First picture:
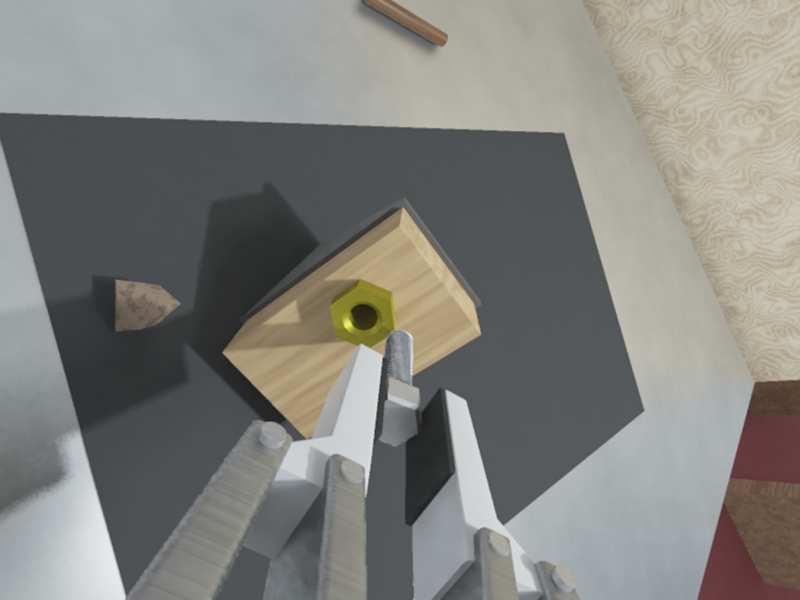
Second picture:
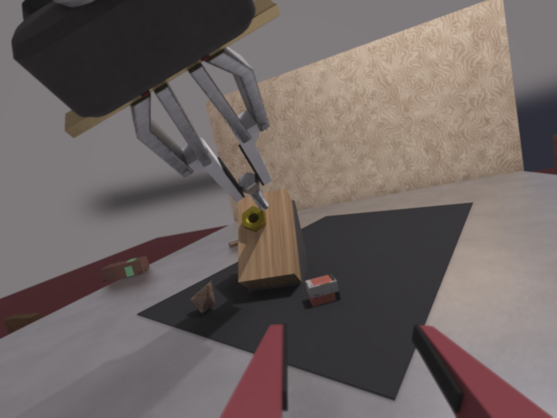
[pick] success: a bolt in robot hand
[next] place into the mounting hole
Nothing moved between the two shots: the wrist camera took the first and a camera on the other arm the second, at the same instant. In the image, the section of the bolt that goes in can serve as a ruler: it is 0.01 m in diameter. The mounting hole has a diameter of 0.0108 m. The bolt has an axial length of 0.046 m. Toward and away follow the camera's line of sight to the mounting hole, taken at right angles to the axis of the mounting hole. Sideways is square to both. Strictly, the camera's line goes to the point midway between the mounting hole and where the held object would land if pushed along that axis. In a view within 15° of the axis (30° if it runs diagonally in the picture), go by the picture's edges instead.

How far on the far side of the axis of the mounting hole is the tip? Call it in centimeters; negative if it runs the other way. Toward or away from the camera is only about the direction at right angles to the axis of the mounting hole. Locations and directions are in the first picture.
0.40
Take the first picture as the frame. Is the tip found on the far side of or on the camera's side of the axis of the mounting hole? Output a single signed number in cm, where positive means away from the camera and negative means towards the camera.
0.40
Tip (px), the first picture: [399, 341]
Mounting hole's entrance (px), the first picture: [362, 319]
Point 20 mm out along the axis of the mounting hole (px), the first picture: [355, 345]
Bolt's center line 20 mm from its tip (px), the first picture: [396, 371]
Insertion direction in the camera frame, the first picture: [0.05, -0.40, 0.91]
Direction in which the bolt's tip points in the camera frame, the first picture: [0.06, -0.42, 0.91]
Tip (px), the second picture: [264, 206]
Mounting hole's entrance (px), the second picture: [252, 217]
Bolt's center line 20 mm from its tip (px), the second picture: [257, 195]
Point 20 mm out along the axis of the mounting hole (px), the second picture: [244, 207]
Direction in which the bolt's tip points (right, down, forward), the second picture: [0.26, 0.45, 0.85]
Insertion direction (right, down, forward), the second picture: [0.27, 0.46, 0.85]
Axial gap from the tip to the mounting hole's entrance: 0.40 cm
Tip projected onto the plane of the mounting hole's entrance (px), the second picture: [265, 208]
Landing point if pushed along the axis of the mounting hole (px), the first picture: [400, 336]
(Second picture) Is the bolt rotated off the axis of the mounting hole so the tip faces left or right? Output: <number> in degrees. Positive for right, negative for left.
0
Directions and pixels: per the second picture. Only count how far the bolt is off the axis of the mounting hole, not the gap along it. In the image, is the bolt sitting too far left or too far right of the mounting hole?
Right
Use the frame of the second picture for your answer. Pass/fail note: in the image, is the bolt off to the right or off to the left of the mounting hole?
Off to the right
